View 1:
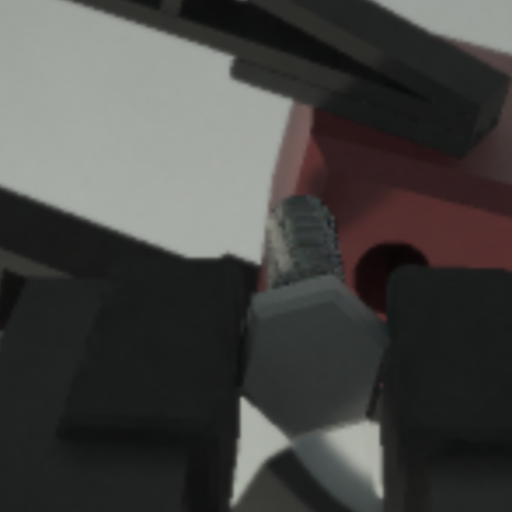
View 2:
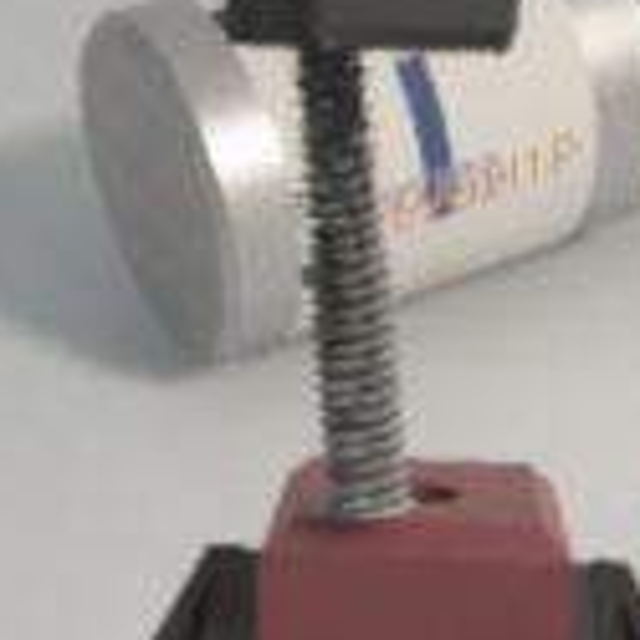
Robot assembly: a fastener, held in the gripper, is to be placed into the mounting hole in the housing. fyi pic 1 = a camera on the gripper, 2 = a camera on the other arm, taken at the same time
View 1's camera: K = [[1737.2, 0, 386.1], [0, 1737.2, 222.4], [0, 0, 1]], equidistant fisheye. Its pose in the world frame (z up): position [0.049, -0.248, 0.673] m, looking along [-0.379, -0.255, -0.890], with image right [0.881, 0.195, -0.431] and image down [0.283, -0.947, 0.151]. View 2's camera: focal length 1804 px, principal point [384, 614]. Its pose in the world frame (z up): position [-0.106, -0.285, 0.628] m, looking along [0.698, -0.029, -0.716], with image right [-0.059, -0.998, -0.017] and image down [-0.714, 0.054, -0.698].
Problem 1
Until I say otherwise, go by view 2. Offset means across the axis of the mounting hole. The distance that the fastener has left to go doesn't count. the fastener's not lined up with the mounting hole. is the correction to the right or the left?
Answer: to the right
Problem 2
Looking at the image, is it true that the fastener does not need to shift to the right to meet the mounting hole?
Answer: No
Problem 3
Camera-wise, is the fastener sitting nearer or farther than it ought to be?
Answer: nearer
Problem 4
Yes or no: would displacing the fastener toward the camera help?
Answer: No
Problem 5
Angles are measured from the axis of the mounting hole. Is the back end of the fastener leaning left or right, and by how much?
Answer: Left, 7°
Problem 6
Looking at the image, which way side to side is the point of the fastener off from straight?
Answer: Right
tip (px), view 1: [301, 226]
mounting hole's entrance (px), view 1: [392, 278]
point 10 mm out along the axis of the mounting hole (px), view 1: [396, 323]
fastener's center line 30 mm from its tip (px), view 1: [309, 327]
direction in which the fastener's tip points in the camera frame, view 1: [-0.07, -0.23, 0.97]
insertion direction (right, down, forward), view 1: [-0.02, -0.34, 0.94]
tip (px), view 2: [370, 510]
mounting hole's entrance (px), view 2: [413, 492]
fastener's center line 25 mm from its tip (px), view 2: [336, 138]
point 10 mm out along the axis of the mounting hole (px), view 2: [418, 358]
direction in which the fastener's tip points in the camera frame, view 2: [0.09, 0.96, 0.28]
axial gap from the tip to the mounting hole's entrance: 1 mm
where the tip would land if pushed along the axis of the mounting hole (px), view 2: [370, 520]
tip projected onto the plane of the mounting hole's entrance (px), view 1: [301, 223]
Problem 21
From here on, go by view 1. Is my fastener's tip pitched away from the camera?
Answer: Yes.
